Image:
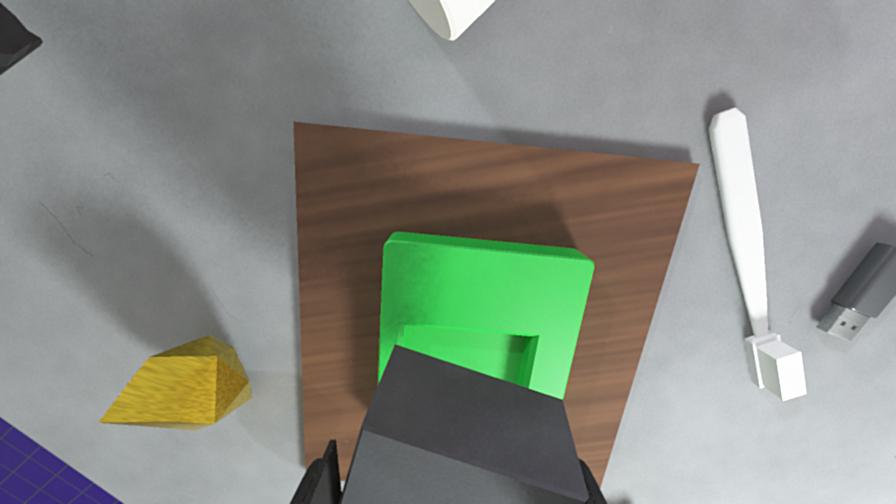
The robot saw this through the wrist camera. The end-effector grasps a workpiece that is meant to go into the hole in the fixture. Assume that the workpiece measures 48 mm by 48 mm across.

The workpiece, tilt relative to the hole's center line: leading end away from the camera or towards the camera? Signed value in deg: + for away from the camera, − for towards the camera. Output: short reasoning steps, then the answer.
If it were straight, the workpiece would be seen about 45° from end-on
It's seen about 52° from end-on
Its tail end leans 52 - 45 = 7° away from the camera, so its leading end points towards the camera
Final answer: -7

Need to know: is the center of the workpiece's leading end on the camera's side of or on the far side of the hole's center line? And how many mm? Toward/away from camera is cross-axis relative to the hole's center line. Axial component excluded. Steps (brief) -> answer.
Leading end at (452, 426), hole at (461, 387)
Gap along the axis ≈ 27.6 mm
Pushed straight in, it lands at (451, 369)
Its miss has a component of 19.1 px towards the camera
Scale that way ≈ 2.17 px/mm
Offset = 19.1 / 2.17 = 8.8 mm
Final answer: Camera's side, 8.8 mm

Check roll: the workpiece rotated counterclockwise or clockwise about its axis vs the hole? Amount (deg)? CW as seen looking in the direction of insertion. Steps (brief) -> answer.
Across its leading end, its midline runs from (379, 403) to (525, 450)
Matched to the hole, that would run from (377, 414) to (530, 439)
So it's rolled about 12° clockwise
Final answer: Clockwise, 12°

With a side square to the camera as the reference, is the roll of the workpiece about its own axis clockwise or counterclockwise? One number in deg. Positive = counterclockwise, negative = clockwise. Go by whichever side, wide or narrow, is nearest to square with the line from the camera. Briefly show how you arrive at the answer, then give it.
Across its leading end, its midline runs from (379, 403) to (525, 450)
Square to the camera, that would run from (377, 415) to (530, 439)
So it's rolled about 13° clockwise
Final answer: -13

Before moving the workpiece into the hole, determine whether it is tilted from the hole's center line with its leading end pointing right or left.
Right

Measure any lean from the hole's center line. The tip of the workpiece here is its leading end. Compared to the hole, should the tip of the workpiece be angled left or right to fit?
Left.
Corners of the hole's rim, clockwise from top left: (403, 327), (533, 339), (513, 441), (396, 432)
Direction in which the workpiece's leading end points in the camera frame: [0.11, -0.38, 0.92]
